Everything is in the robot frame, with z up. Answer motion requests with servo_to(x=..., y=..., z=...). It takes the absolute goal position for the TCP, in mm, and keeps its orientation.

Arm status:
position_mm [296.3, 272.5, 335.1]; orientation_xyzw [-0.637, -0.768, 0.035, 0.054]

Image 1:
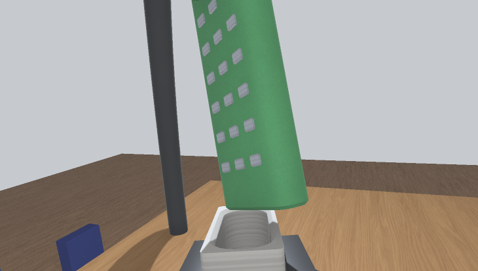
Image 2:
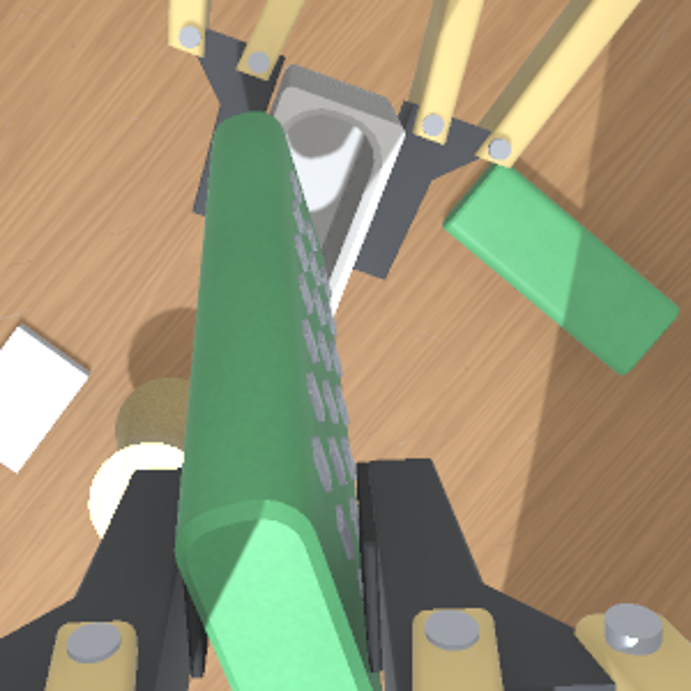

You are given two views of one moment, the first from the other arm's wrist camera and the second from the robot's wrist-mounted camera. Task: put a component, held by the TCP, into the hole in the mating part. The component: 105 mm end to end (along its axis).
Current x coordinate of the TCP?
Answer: 296.3 mm
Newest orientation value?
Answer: [-0.637, -0.768, 0.035, 0.054]
